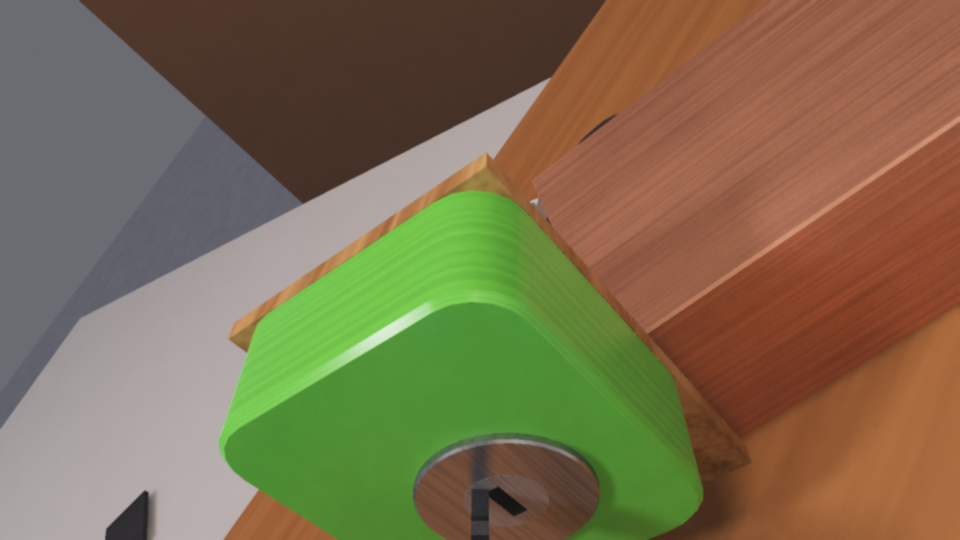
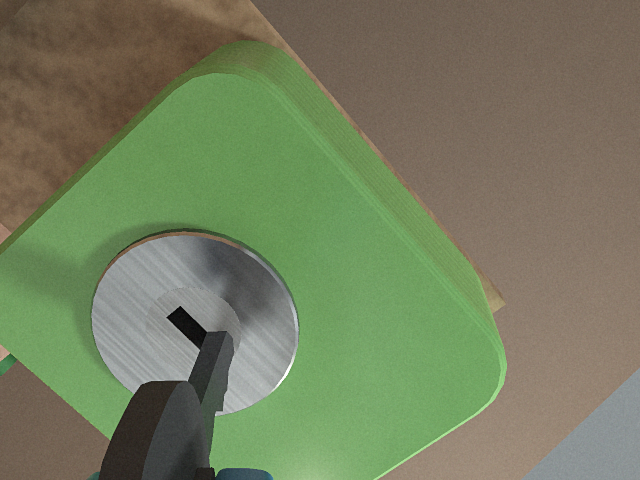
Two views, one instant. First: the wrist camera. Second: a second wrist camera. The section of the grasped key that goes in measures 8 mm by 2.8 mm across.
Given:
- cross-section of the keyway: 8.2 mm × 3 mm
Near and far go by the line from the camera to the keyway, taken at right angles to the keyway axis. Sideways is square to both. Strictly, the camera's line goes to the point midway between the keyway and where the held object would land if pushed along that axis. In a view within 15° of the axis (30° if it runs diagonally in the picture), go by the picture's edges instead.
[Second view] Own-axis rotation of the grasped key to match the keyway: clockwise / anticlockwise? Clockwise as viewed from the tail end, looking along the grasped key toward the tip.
anticlockwise

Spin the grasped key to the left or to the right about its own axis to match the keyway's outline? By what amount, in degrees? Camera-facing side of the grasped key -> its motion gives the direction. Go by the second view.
38 deg left
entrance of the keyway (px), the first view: (506, 501)
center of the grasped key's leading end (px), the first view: (480, 493)
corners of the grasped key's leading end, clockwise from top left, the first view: (471, 488), (488, 488), (488, 497), (471, 497)
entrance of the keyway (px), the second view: (193, 330)
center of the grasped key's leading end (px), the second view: (224, 345)
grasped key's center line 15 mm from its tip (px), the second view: (203, 405)
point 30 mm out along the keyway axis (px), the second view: (132, 469)
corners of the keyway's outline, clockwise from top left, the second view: (166, 317), (180, 305), (220, 344), (205, 355)
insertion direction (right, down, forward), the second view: [0.05, -0.38, 0.92]
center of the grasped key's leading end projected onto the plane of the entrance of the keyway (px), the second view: (224, 344)
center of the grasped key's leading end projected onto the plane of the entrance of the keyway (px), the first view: (480, 492)
